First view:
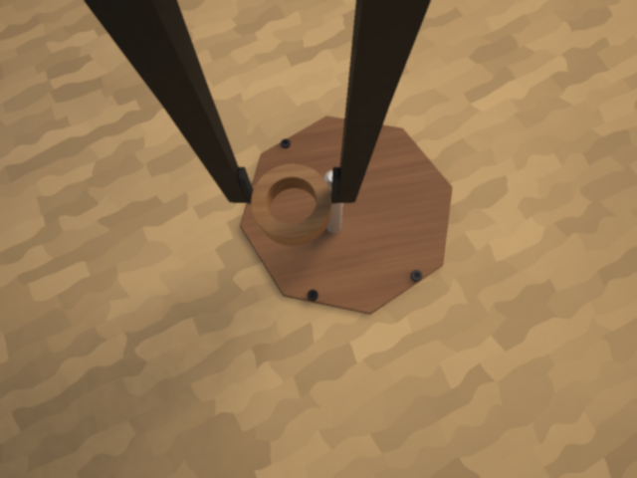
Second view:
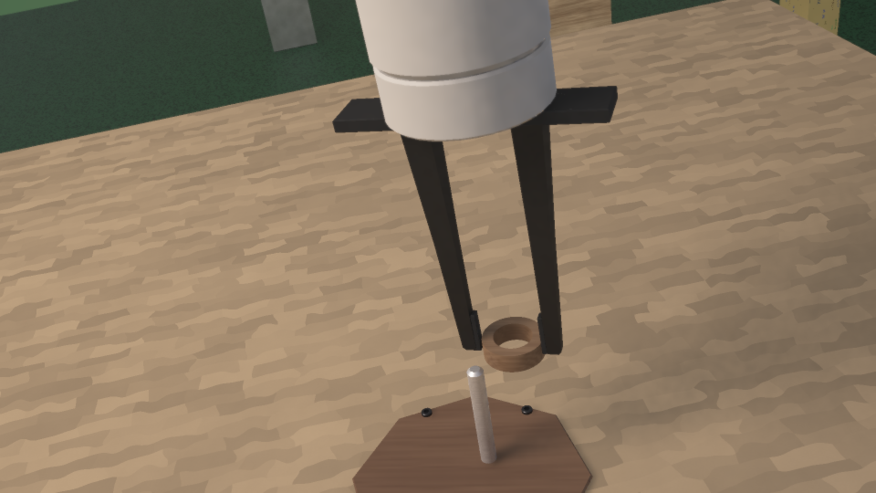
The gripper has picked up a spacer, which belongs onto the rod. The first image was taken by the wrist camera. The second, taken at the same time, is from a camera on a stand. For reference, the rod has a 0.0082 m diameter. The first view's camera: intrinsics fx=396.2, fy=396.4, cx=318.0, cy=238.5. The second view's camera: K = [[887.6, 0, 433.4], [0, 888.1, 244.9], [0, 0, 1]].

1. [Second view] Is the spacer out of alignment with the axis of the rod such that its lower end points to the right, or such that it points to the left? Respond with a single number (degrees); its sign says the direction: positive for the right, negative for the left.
0
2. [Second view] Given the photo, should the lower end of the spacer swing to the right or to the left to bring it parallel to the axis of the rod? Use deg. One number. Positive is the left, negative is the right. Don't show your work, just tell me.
0
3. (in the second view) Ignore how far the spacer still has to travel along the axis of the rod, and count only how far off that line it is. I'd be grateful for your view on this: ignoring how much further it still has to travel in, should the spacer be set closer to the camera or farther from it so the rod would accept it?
closer
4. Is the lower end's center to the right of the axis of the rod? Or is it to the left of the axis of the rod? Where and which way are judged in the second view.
right
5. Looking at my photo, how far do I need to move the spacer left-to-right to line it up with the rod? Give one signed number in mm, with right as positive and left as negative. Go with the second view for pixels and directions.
-20 mm
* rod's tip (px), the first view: (334, 176)
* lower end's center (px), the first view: (293, 210)
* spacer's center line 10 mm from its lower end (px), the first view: (291, 200)
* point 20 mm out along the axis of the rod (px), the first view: (334, 151)
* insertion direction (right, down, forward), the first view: [0.04, 0.31, 0.95]
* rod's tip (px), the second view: (474, 369)
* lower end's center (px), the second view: (514, 352)
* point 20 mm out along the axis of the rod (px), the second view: (469, 336)
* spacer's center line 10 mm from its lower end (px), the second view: (512, 336)
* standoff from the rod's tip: 0 mm
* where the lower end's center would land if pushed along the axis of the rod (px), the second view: (514, 352)
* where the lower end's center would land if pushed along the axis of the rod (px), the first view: (293, 210)
